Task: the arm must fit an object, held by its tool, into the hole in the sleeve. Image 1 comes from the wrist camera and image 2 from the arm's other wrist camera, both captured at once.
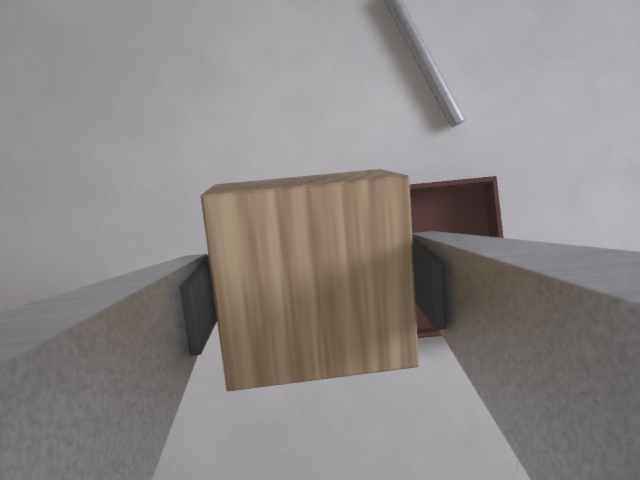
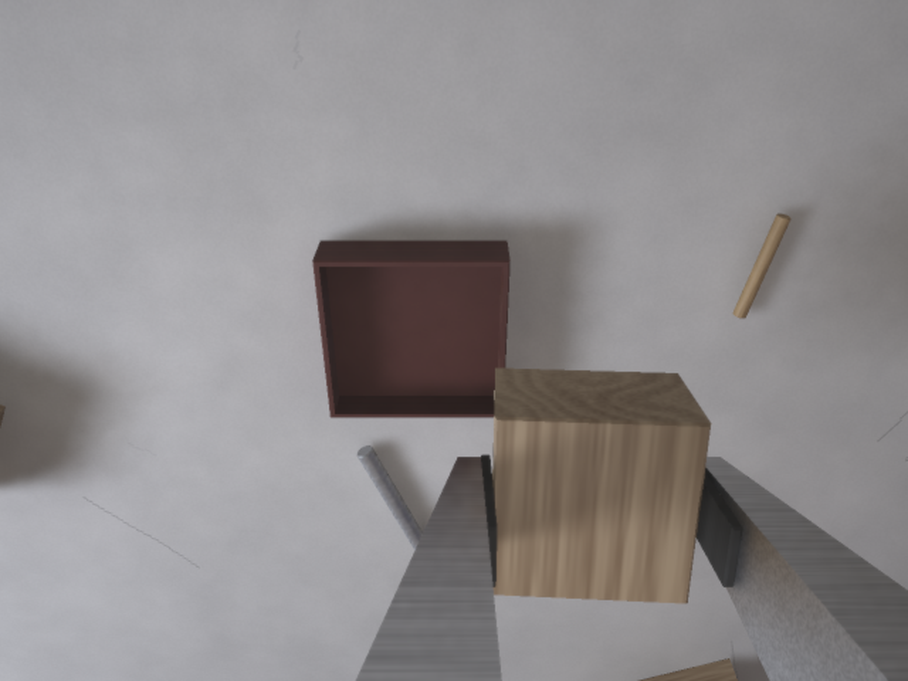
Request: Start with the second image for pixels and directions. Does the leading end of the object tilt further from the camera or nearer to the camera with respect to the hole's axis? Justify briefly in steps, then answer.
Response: If it were straight, the object would be seen about 41° from end-on
It's seen about 28° from end-on
Its tail end leans 41 - 28 = 13° nearer to the camera, so its leading end points further from the camera
Final answer: further
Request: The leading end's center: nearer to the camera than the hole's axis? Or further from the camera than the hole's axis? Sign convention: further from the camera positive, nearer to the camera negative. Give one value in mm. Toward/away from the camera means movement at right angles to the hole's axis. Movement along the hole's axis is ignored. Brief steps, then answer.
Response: The second image: leading end at [580, 451], hole at [414, 345]
The first image: leading end at [305, 256], hole at [429, 259]
Let g be the gap along the axis, d the offset away from the second image's camera, and s the offset to the right in the second image
s ≈ 42.6 mm
In the second image it looks 22.5 mm out along the axis: 0.53 g + 0.83 d - 0.16 s = 22.5
In the first image it looks -0.7 mm across the axis (down is positive): -0.98 d + 0.19 s = -0.7
Solving: g = 41.3 mm, d = 9.0 mm
Final answer: 9.0
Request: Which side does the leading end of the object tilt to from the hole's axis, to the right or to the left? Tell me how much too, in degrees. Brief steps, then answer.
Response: Leading end at [580, 451]
20 mm back along its center line: [589, 492]
If it were straight, that would be at [593, 509]
The difference has a component of 3.7 px to the left
At about 4.5 px/mm, that's 3.7 / 4.5 = 0.8 mm
Its tail end leans asin(0.8 / 20) = 2° that way, so its leading end points to the right
Final answer: right, 2 degrees
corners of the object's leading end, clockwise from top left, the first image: [217, 186], [377, 171], [386, 321], [236, 339]
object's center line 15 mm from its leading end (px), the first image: [310, 270]
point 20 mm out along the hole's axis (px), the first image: [444, 259]
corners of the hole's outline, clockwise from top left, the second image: [318, 266], [504, 266], [498, 414], [335, 414]
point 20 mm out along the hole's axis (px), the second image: [410, 384]
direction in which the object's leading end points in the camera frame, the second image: [0.06, -0.31, 0.95]
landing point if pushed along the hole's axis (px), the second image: [559, 359]
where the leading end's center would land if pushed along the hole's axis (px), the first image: [306, 257]
